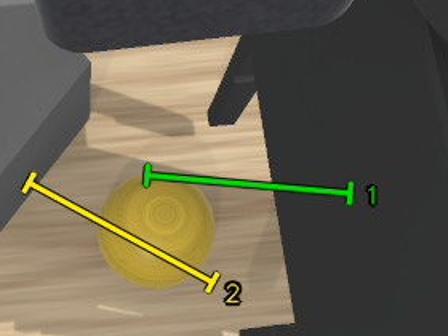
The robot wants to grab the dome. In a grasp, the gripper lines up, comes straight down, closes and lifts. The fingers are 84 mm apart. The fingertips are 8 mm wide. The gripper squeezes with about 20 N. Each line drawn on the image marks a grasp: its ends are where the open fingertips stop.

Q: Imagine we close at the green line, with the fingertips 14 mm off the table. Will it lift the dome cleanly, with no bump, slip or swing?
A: No
